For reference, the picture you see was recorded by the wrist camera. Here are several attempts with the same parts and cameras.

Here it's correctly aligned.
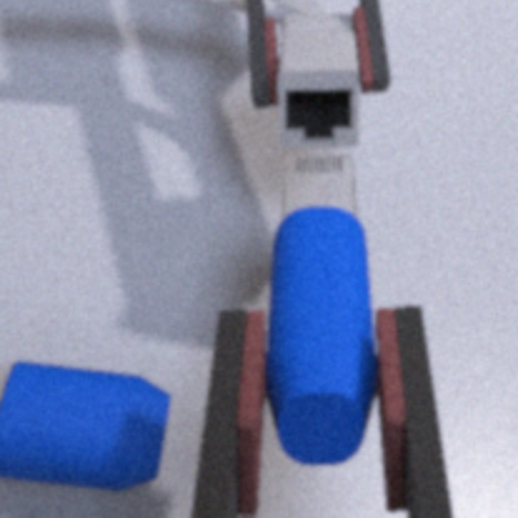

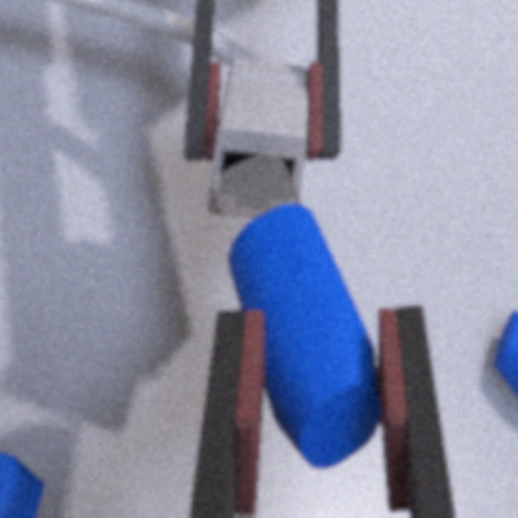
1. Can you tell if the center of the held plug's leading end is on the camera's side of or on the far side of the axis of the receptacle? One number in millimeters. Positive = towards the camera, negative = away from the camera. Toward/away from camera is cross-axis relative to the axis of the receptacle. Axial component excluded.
+2
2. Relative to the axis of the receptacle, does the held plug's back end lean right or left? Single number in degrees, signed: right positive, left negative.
+19
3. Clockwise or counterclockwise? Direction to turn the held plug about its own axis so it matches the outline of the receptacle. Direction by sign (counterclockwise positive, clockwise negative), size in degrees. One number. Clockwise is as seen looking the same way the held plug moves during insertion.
-22
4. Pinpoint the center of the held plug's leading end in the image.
(248,177)

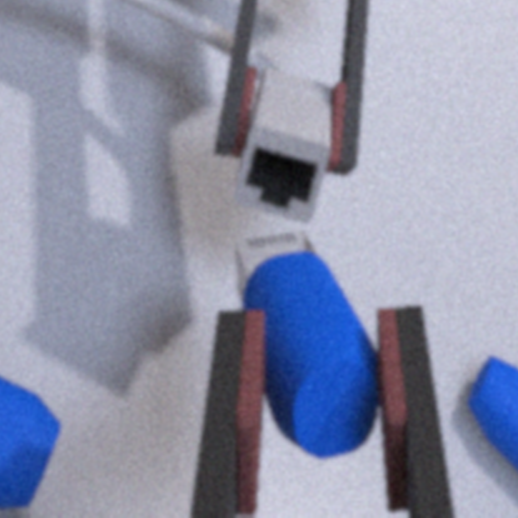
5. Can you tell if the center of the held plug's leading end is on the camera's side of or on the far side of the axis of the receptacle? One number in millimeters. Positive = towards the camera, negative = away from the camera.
-2
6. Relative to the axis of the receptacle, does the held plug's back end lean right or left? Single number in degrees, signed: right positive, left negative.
+13
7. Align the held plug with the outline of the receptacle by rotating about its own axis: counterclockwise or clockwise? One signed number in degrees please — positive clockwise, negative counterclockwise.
+16
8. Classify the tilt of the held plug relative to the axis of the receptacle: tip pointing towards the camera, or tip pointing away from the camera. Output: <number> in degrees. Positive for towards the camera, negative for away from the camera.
-17
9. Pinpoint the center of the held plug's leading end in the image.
(270,258)

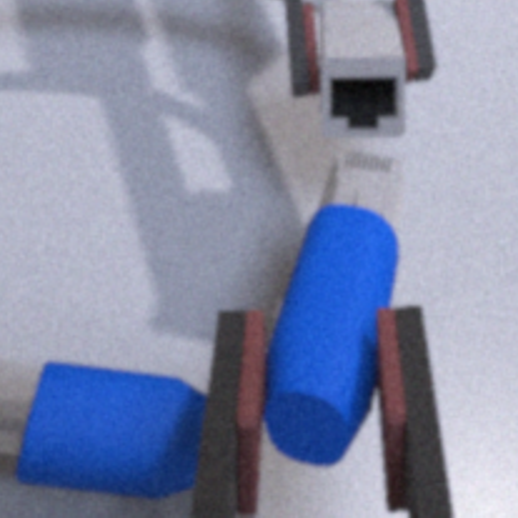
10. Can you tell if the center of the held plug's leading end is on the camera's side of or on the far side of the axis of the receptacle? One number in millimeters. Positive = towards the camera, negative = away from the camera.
-6
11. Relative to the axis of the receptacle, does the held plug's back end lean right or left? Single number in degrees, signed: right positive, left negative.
-14
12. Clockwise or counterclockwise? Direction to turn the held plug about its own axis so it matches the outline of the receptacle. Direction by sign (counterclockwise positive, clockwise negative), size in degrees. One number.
0
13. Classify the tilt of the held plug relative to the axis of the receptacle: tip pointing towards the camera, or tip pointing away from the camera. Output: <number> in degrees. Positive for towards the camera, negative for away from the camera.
0
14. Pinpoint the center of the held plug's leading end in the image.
(370,172)

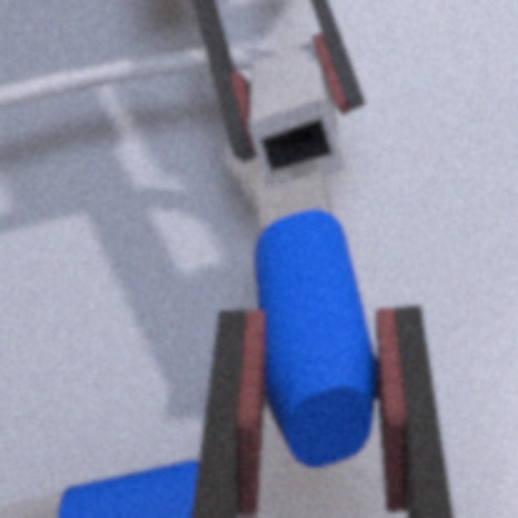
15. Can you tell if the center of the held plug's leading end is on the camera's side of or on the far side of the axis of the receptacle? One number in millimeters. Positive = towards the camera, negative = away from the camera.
+7
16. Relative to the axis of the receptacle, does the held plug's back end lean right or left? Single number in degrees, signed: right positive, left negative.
+5
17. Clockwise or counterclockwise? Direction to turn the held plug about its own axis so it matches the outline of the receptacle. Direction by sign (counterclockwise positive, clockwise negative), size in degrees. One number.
+7
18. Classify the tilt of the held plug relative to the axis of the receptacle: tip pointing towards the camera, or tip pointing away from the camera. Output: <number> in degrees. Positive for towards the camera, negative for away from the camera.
-1
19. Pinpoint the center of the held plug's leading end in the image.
(289,185)

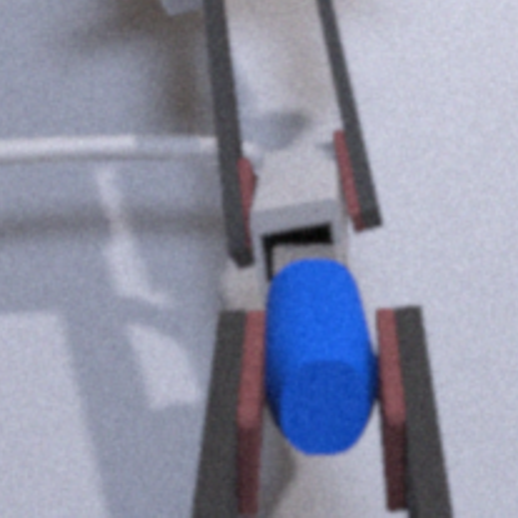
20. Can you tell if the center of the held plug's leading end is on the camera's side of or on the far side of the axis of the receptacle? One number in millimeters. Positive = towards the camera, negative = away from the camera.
+1
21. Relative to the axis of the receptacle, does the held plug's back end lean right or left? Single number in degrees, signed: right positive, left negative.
+4
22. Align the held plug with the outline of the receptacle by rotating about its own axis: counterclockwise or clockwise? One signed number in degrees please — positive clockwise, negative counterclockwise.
-9
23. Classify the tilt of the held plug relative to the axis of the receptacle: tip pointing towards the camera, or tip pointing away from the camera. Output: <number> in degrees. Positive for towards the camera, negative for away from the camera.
-11
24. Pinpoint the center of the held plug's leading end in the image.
(308,269)

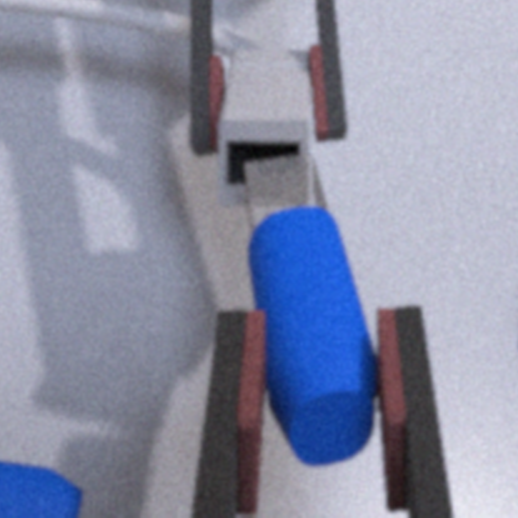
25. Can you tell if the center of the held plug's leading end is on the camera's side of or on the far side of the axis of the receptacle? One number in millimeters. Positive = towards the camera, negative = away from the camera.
-1
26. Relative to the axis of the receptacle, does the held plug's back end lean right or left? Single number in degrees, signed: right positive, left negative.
+11
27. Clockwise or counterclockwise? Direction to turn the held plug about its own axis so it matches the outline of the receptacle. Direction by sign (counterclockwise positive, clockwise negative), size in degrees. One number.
-1
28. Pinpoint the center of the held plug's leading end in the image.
(279,176)

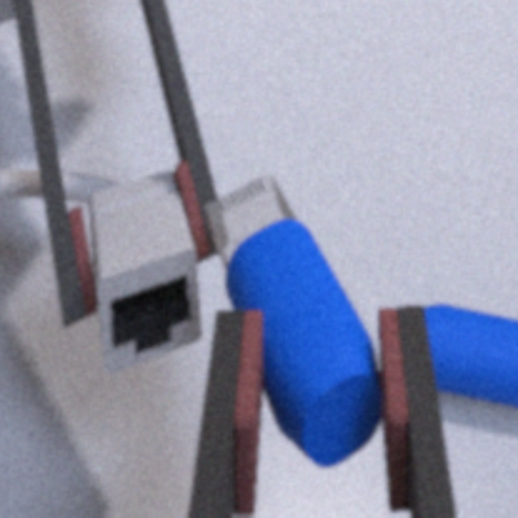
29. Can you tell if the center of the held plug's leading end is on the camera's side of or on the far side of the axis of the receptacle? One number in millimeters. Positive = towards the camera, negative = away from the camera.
+8
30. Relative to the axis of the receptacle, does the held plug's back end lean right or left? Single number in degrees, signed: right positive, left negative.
+2
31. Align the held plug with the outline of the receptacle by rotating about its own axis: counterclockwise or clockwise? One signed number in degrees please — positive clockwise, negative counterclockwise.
+9
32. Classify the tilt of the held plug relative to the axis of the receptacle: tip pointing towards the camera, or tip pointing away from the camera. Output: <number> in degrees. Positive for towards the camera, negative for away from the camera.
-1
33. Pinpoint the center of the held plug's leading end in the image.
(242,206)
